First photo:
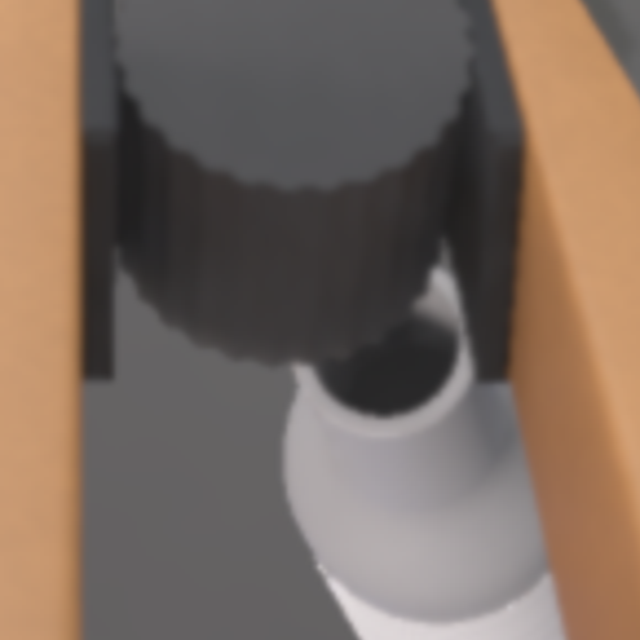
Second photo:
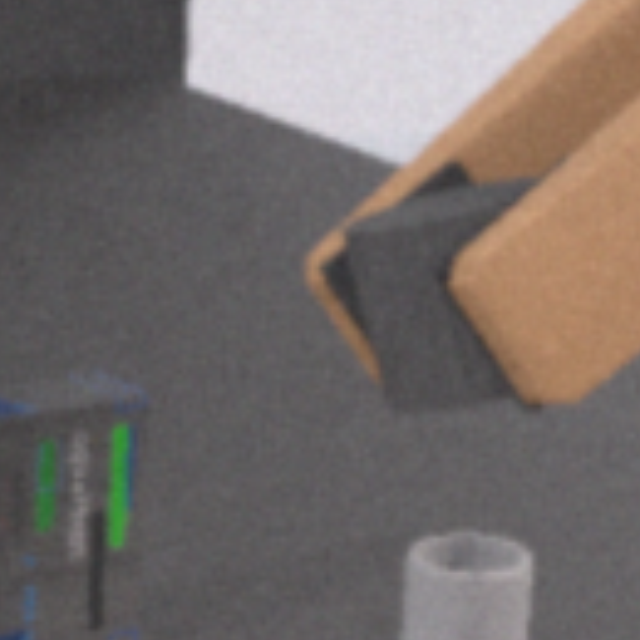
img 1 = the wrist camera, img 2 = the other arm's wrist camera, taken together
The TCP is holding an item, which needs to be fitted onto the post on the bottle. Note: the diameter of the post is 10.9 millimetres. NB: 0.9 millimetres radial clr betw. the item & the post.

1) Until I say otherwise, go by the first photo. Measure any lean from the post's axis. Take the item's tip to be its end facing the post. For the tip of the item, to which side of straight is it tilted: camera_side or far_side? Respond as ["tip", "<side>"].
["tip", "camera_side"]
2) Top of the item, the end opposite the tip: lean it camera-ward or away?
Camera-ward
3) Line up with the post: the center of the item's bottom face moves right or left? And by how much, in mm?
right, 2.8 mm
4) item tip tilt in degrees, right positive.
-16
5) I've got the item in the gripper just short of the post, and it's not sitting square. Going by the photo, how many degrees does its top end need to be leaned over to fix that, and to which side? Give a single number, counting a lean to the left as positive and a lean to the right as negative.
16°
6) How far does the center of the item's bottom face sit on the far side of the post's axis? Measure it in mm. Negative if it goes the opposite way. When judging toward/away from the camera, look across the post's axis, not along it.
2.4
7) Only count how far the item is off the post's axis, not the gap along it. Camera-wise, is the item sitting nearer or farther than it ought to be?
farther
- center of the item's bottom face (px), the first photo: [276, 217]
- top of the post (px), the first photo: [383, 340]
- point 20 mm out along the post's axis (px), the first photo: [333, 216]
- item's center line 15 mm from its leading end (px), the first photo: [292, 44]
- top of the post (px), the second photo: [470, 554]
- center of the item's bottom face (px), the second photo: [491, 380]
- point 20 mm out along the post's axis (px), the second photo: [485, 336]
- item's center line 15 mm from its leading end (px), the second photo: [447, 210]
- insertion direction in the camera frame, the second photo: [-0.11, 0.97, 0.23]
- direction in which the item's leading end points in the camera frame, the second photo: [0.21, 0.96, 0.20]
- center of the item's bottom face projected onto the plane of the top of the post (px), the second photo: [477, 569]
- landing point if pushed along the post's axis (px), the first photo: [323, 322]
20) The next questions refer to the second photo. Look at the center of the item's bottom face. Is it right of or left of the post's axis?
right
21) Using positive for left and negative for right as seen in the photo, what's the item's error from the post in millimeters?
-0.7 mm
